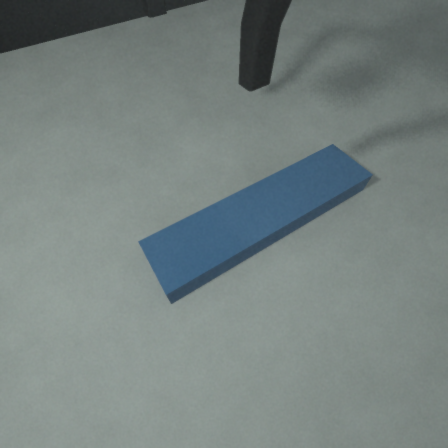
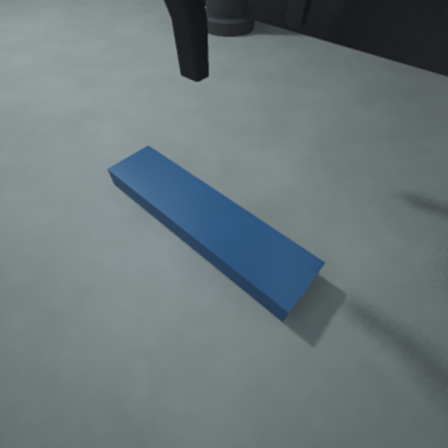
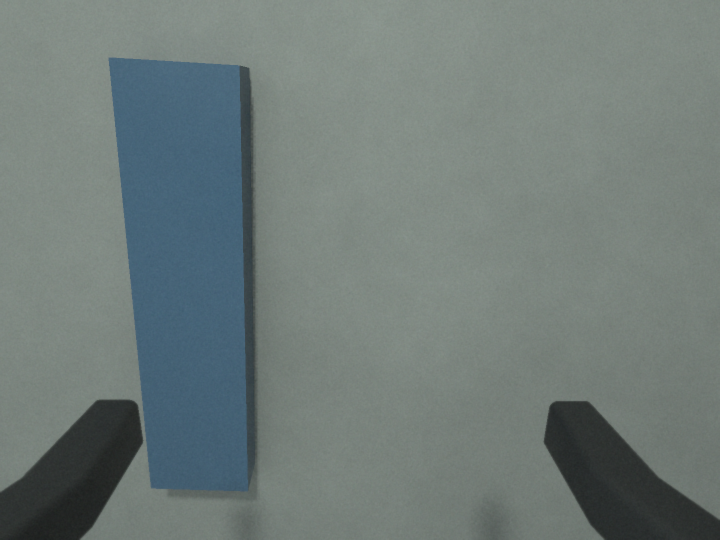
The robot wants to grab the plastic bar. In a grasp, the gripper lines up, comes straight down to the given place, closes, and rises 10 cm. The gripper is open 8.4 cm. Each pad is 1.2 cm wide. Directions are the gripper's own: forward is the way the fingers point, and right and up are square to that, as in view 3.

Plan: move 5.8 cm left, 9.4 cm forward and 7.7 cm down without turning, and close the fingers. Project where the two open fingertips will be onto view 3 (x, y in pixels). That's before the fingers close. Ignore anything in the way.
[111, 439] and [308, 440]

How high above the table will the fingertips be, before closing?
0.3 cm

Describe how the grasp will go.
It's held firmly, and lifts cleanly.

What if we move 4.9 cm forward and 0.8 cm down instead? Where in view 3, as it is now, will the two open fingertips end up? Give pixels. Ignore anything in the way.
[206, 345] and [483, 347]
